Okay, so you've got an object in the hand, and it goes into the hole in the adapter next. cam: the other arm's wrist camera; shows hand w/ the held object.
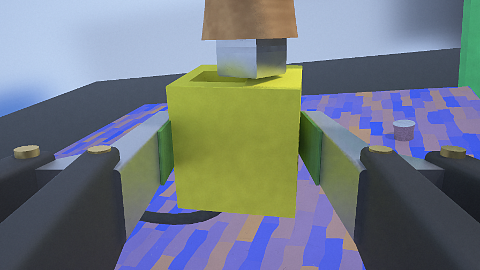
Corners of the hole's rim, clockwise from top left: (188, 81), (204, 70), (253, 71), (244, 82)
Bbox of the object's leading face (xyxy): [219, 72, 284, 78]
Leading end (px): (252, 75)
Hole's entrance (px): (222, 76)
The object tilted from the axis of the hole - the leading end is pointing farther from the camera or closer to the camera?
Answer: Closer
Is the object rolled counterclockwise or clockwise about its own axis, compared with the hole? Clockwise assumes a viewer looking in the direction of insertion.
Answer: Clockwise
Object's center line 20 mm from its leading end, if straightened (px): (251, 12)
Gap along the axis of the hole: 1.2 mm
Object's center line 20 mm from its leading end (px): (251, 12)
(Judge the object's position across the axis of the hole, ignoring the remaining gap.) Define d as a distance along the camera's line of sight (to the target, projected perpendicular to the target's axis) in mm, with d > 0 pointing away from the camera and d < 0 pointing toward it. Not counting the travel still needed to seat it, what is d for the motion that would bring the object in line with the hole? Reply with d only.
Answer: 5.0
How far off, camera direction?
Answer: 5.0 mm too close to the camera.
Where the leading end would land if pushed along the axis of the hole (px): (252, 78)
